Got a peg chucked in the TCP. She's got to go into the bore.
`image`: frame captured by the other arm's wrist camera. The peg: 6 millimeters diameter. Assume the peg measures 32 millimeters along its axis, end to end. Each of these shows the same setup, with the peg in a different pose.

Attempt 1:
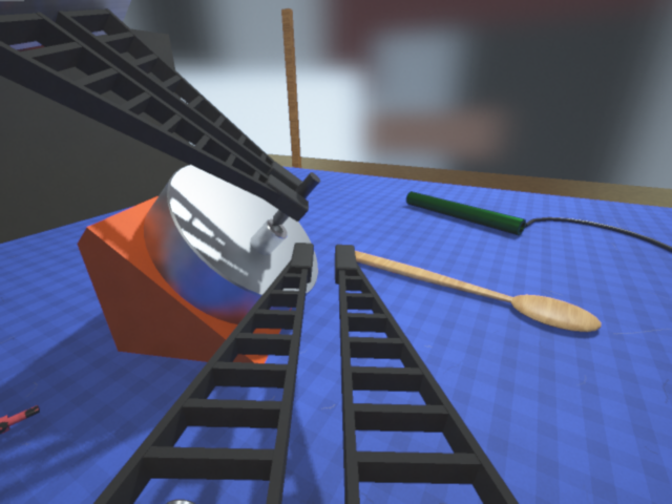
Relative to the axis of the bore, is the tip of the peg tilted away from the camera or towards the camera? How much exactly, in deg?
away, 1°

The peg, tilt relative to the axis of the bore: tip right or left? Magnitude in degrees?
right, 2°
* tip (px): (274, 224)

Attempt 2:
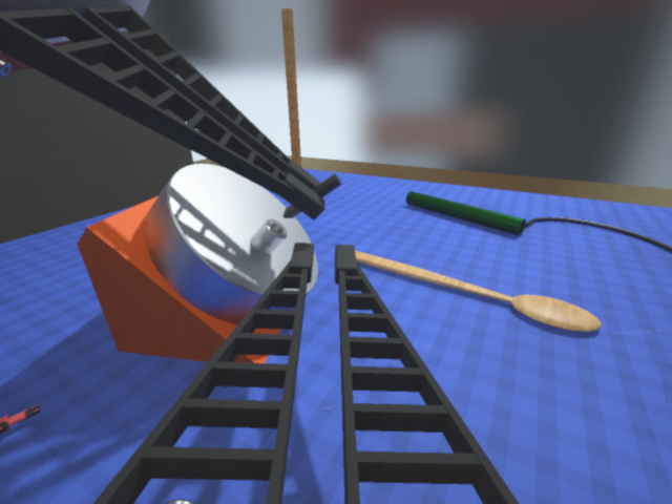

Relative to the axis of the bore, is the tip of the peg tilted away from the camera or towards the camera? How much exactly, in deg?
towards, 3°

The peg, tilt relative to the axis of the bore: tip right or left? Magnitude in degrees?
left, 10°

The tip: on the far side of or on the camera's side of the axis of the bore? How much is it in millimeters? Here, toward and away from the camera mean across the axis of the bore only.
far side, 2 mm
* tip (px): (284, 216)

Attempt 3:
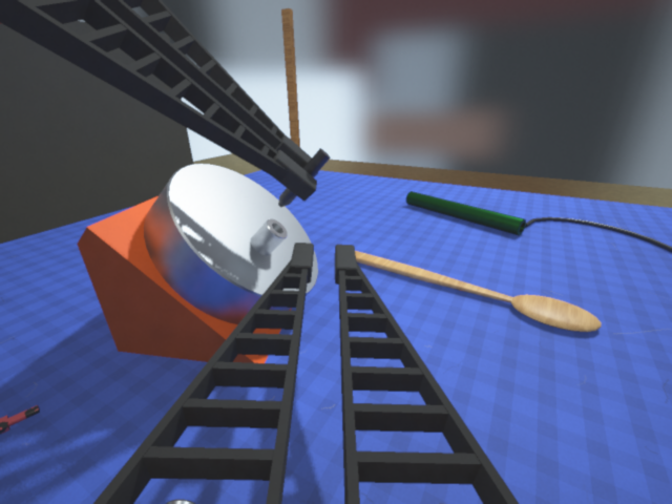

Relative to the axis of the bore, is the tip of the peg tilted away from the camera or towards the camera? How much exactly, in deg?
towards, 6°
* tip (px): (280, 205)

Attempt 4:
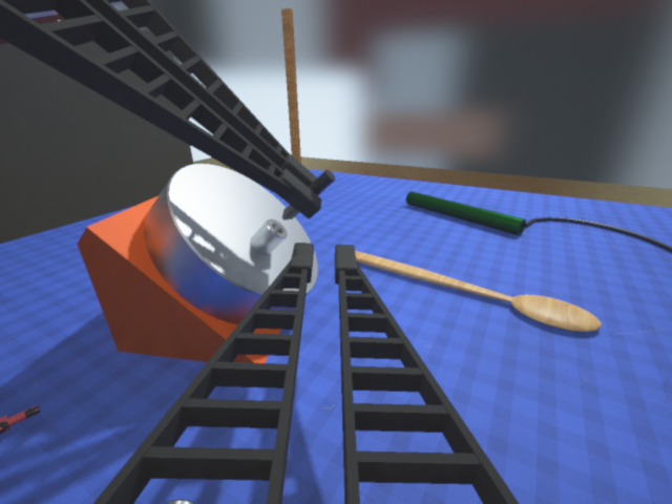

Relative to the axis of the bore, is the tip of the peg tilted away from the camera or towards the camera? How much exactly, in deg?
away, 3°

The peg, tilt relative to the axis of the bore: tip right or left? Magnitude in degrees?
left, 3°

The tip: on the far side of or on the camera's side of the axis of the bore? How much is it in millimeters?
0 mm
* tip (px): (283, 218)

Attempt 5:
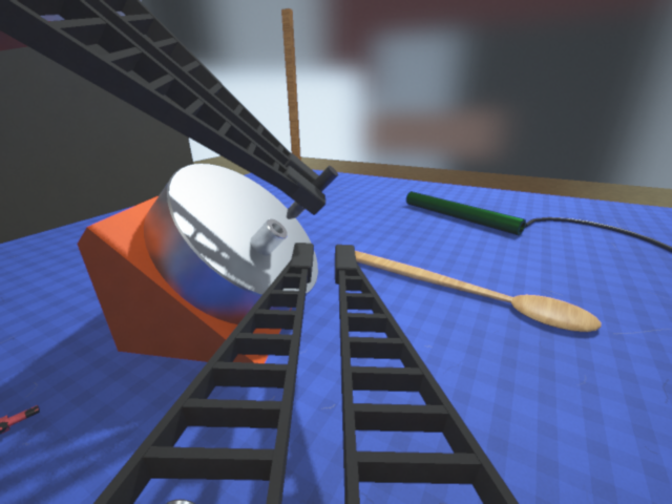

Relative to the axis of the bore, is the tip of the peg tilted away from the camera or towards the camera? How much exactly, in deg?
0°

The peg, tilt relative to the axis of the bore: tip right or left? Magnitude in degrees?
0°

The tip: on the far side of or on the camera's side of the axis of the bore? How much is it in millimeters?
0 mm
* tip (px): (287, 218)

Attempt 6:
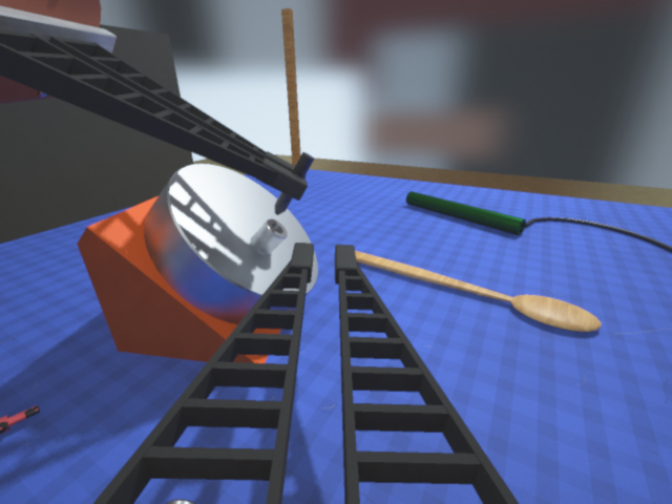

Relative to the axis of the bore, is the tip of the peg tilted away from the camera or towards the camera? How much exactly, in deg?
towards, 6°

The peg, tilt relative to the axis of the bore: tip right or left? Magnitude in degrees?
right, 14°

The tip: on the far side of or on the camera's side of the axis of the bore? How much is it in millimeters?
far side, 2 mm
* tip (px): (276, 214)

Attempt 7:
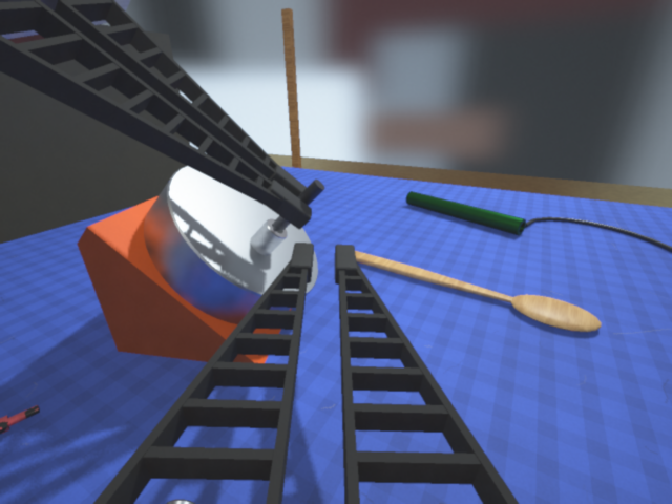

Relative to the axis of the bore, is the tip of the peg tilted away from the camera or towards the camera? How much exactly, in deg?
away, 2°

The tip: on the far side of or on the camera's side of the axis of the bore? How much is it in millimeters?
camera's side, 5 mm
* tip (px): (274, 229)
